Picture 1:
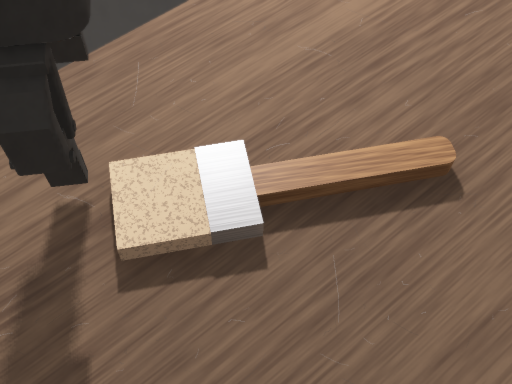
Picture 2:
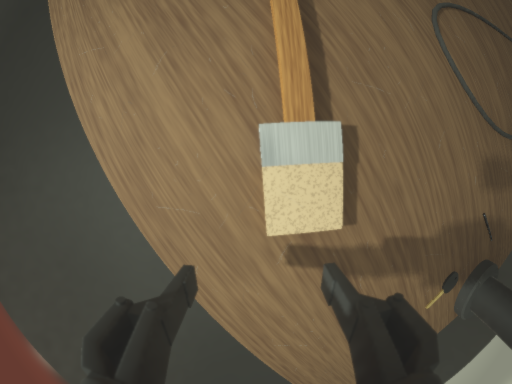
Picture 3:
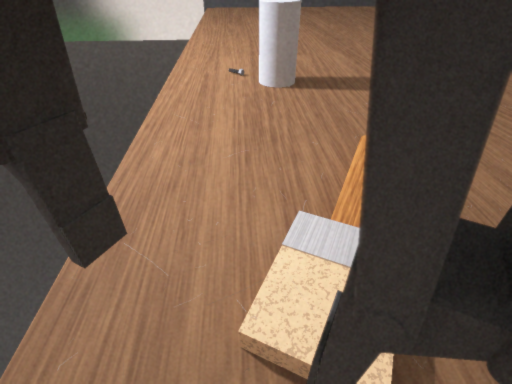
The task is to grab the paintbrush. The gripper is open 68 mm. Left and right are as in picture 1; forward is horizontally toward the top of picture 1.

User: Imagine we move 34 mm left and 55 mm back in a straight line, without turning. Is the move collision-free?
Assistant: Yes
